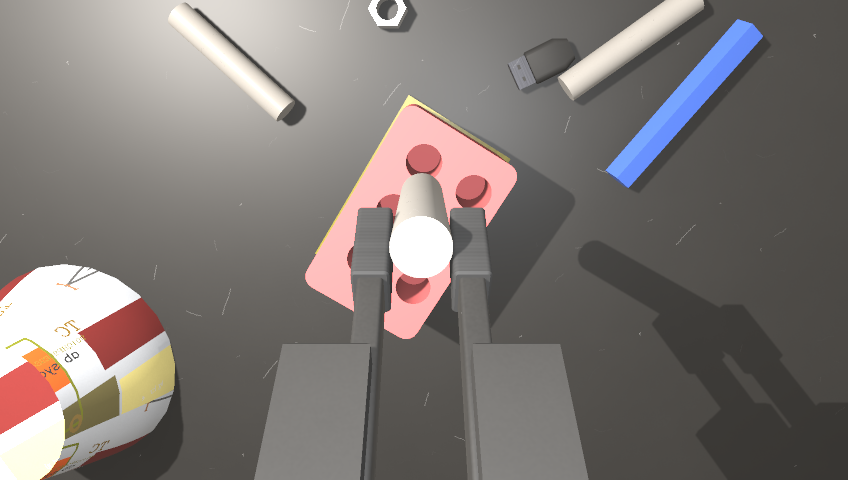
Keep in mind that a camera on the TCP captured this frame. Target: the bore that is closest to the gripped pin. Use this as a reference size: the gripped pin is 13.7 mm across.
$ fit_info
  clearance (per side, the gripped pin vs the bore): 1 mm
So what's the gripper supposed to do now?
Move the gripped pin 1 mm right and 3 mm up in the image. Then guide it straight in.
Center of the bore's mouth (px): (424, 162)
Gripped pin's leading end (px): (421, 193)
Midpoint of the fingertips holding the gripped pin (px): (421, 227)
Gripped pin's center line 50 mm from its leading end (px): (421, 226)
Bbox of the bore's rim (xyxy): [405, 144, 442, 180]
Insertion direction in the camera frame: [0.00, -0.24, 0.97]
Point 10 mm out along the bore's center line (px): (424, 165)
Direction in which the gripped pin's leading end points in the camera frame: [0.00, -0.24, 0.97]
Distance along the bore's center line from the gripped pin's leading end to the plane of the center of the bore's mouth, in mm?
Hard to tell from nearly end-on: roughly 53 to 80 mm. A look from the side would settle it.
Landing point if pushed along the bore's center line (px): (421, 170)
